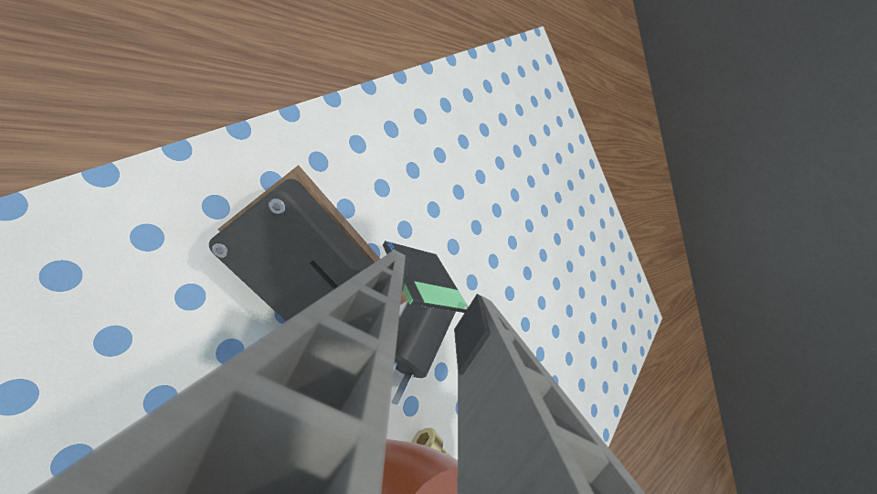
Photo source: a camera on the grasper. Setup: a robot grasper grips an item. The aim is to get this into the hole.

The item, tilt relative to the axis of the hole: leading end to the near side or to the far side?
Near side

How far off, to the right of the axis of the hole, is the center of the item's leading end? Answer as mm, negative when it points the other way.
26.0

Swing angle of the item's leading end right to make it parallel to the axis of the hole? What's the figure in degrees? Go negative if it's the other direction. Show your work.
Leading end at (410, 249)
30 mm back along its center line: (439, 302)
If it were straight, that would be at (405, 290)
The difference has a component of 37.7 px right
At about 3.05 px/mm, that's 37.7 / 3.05 = 12.4 mm
Its back end leans asin(12.4 / 30) = 24° that way, so its leading end points left
So: 24

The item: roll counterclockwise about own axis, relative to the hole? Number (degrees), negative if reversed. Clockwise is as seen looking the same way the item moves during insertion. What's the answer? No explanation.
25

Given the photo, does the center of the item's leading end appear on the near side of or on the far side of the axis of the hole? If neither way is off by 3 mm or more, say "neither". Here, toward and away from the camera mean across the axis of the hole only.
Near side

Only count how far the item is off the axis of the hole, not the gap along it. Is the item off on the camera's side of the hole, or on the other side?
the camera's side
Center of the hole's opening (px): (331, 282)
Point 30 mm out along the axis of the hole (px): (311, 326)
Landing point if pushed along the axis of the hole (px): (411, 243)
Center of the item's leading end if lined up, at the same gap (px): (328, 289)
